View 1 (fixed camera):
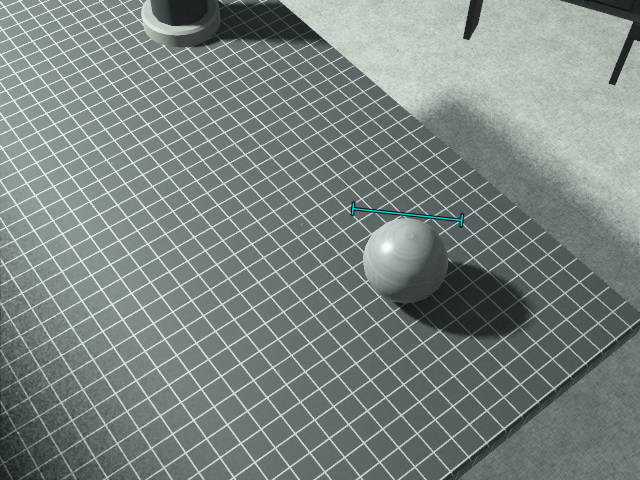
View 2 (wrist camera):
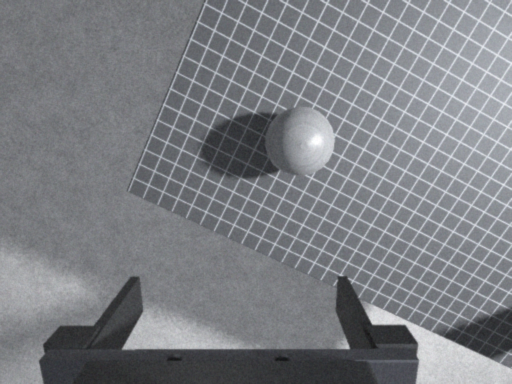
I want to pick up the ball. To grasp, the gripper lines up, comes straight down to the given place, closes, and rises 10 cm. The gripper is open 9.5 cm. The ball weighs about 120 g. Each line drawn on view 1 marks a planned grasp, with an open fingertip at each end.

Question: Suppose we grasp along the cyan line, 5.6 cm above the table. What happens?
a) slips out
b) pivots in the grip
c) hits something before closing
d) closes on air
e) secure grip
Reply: a

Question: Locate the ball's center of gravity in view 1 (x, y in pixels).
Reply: (405, 260)
